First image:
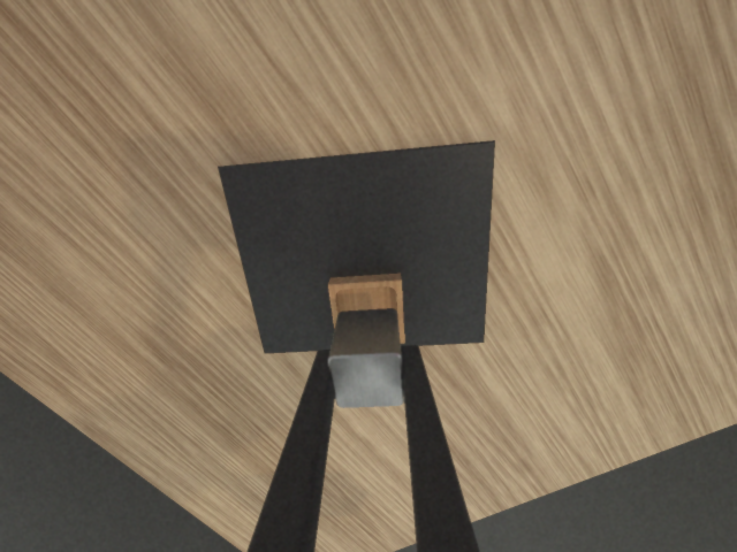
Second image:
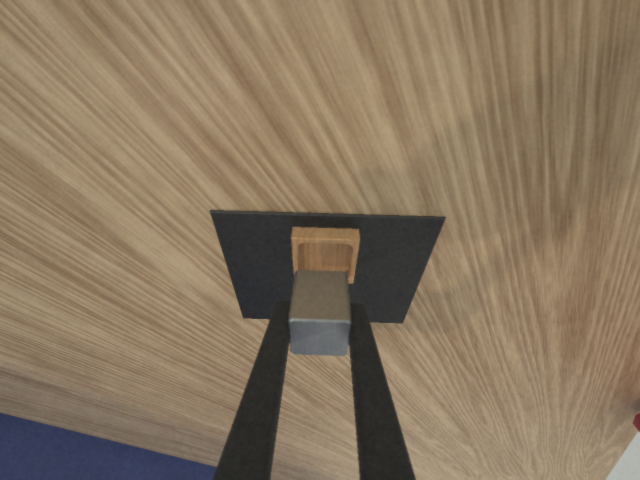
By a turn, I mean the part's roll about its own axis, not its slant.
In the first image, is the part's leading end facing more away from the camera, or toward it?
Away
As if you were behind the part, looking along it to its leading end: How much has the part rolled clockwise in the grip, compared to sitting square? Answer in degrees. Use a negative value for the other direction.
0
